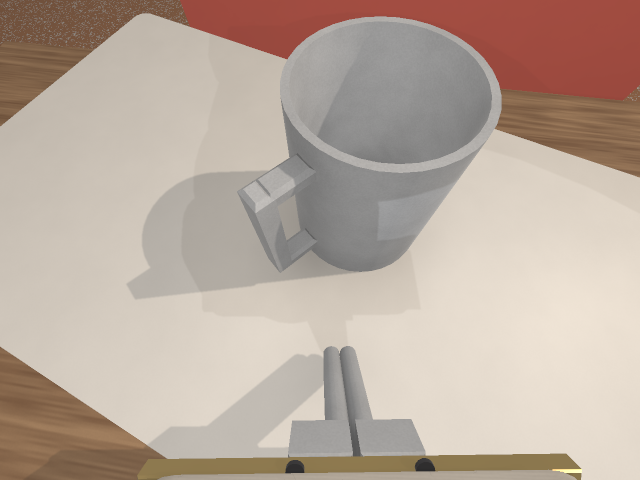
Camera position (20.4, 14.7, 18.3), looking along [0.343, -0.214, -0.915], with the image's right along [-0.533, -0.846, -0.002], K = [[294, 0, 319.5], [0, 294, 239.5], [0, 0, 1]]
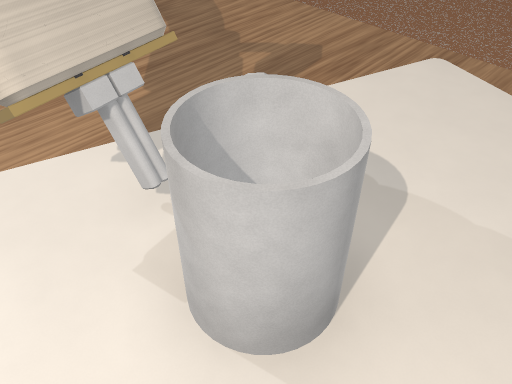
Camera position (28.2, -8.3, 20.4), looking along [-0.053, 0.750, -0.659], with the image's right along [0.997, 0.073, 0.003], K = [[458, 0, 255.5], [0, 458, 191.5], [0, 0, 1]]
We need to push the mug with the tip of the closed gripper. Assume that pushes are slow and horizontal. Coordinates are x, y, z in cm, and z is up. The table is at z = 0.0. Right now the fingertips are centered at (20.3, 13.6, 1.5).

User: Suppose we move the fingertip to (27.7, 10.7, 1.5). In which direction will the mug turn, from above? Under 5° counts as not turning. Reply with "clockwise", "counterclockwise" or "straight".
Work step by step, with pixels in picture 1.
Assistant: The push goes from (339, 359) to (312, 228).
In picture 1, it goes mostly up.
The center of mass is at (358, 182). Projected to the push's height, it's at (353, 209).
The push's line passes left of the center of mass.
Pushing up, left of the center of mass, turns it clockwise.
Answer: clockwise

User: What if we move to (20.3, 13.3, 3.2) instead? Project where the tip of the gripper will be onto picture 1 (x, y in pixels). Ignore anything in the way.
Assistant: (347, 354)

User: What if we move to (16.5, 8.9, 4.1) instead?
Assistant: (480, 374)

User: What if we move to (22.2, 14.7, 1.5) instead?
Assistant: (303, 338)

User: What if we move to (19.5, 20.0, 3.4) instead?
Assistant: (226, 464)
